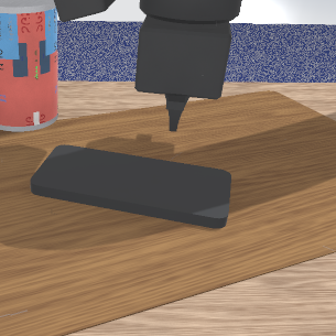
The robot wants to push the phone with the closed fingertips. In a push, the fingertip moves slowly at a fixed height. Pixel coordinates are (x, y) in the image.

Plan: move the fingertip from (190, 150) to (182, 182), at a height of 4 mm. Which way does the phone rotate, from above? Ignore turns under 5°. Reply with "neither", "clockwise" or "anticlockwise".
clockwise
